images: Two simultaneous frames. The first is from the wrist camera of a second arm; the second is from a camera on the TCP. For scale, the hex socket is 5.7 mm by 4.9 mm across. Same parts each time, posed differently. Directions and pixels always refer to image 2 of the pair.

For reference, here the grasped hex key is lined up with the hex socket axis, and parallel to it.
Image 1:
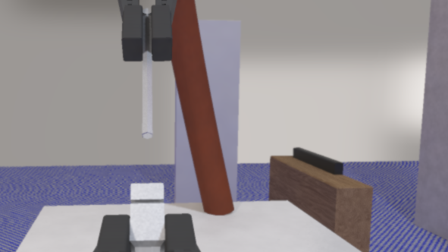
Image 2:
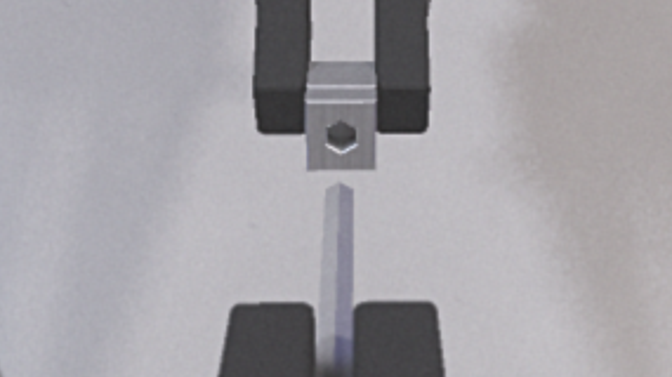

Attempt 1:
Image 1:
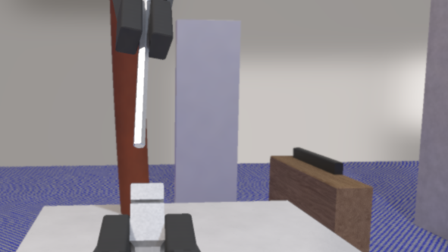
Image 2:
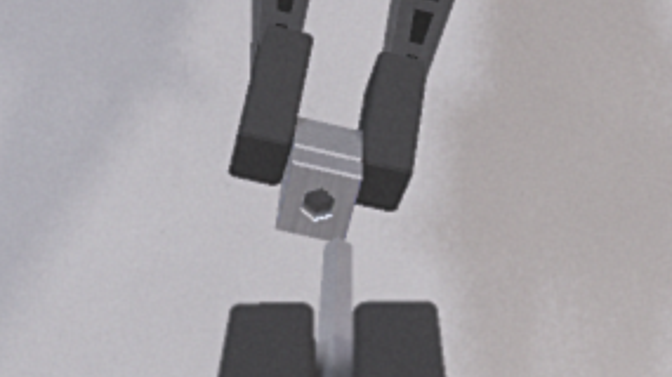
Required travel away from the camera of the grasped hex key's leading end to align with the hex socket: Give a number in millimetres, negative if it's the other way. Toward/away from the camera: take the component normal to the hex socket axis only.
1
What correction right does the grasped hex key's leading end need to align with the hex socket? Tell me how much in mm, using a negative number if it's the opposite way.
-3
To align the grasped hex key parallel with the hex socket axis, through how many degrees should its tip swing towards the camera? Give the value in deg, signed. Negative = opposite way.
10
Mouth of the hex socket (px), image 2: [318, 204]

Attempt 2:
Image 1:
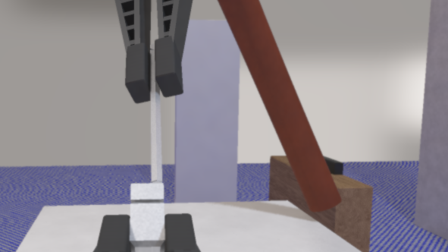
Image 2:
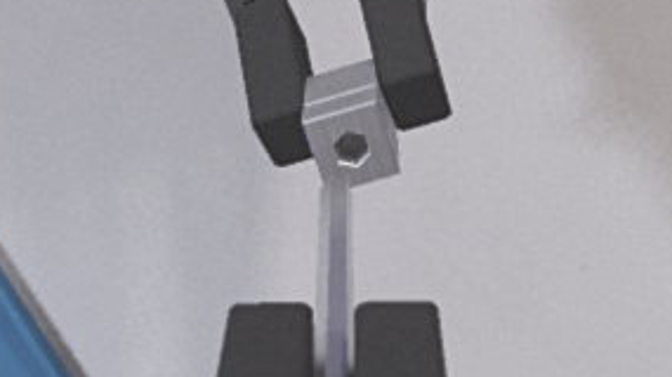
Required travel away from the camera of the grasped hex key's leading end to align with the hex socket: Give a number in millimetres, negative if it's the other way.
-5
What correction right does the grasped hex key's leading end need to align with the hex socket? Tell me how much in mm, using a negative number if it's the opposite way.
2
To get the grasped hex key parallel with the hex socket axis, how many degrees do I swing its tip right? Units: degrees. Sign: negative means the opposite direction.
0
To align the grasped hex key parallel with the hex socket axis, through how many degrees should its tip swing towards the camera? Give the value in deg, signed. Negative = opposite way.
-1
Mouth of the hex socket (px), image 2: [351, 149]

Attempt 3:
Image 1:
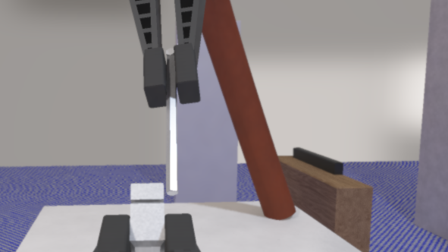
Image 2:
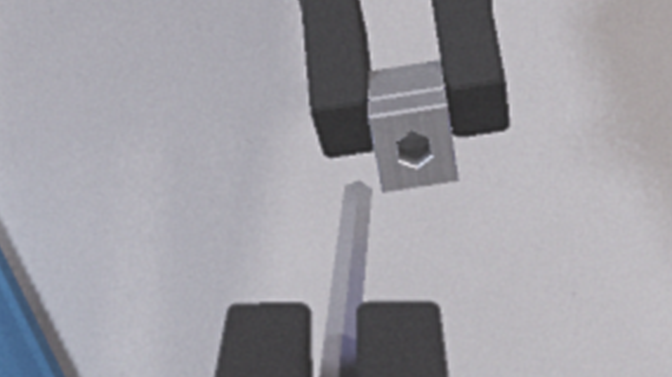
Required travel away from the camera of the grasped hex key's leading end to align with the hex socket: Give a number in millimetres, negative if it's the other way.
-6
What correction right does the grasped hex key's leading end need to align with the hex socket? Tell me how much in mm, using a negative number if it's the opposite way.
9
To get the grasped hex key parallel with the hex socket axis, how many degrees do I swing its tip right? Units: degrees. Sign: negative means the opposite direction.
-2
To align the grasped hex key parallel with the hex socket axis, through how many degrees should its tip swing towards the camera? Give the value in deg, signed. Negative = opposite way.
0
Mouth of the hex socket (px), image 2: [414, 149]

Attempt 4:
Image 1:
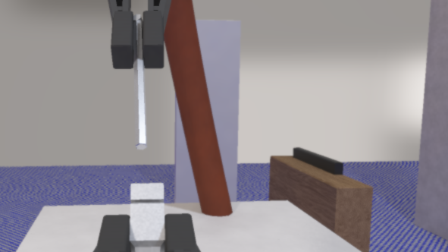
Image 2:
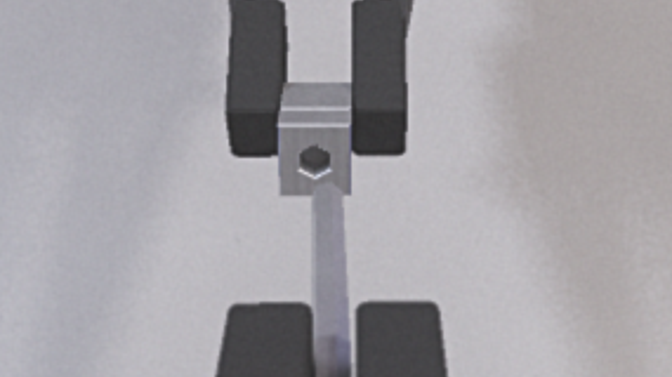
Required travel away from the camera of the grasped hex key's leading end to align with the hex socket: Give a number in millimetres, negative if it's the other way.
2
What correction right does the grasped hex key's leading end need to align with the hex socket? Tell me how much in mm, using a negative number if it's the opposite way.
-2
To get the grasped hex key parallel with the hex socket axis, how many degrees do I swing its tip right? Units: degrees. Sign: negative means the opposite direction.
2
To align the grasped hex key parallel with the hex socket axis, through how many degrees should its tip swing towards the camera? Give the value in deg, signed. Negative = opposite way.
0
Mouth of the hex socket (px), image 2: [314, 161]
